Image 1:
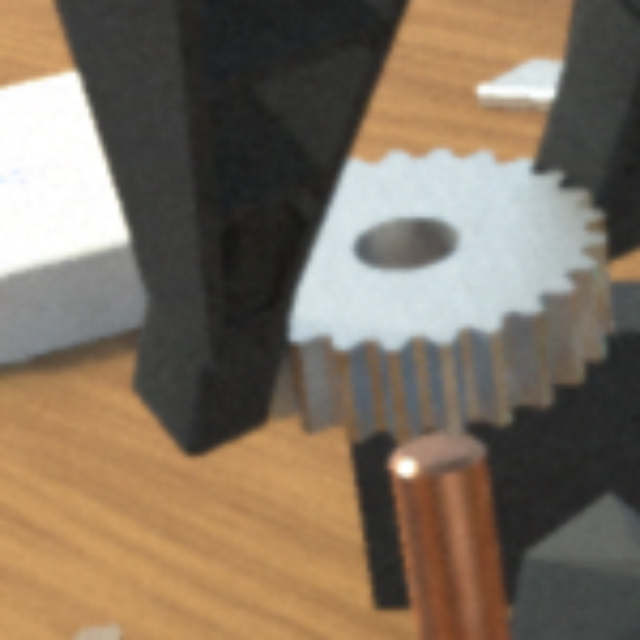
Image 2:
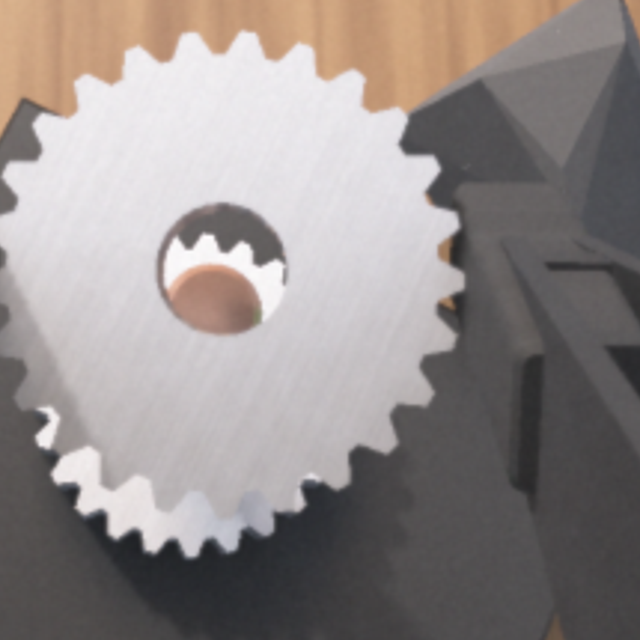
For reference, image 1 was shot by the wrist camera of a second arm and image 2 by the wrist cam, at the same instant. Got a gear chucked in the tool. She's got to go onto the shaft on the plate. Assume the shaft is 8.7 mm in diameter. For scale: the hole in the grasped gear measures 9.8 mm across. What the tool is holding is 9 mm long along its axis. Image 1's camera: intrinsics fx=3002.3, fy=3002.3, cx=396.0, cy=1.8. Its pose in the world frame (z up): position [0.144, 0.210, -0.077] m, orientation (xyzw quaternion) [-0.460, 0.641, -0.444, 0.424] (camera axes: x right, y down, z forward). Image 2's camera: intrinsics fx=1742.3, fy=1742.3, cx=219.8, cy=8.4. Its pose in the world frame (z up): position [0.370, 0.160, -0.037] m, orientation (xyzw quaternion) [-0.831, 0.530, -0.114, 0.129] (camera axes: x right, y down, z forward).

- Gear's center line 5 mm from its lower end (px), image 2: [223, 270]
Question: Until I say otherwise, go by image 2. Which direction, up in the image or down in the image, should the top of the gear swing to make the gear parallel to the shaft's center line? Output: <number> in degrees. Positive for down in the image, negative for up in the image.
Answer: -9.3
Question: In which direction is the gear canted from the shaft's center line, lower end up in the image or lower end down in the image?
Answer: Up
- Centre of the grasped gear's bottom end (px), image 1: [417, 333]
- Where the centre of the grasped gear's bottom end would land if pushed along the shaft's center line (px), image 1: [433, 443]
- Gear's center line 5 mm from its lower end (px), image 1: [411, 286]
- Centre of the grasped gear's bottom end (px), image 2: [225, 272]
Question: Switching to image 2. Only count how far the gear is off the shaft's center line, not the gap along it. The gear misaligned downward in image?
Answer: No
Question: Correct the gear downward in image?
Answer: Yes
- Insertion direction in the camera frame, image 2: [-0.05, 0.34, 0.94]
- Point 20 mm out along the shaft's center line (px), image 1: [407, 242]
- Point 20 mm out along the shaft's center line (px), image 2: [225, 265]
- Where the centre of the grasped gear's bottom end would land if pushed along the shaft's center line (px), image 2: [218, 297]
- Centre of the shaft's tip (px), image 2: [212, 311]
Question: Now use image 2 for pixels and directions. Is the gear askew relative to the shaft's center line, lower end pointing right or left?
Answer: Right
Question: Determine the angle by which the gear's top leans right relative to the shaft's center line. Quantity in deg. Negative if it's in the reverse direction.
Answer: -5.1
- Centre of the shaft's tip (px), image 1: [436, 448]
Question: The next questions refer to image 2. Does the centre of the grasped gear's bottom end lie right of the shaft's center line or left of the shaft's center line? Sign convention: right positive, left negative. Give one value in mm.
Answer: 1
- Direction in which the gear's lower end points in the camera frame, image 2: [0.04, 0.18, 0.98]
